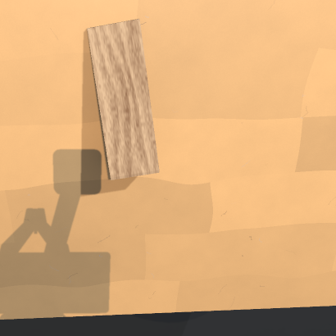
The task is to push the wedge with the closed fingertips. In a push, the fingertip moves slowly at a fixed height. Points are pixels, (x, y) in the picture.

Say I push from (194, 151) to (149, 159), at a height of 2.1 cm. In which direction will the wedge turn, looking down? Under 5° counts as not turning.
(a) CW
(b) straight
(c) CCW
a
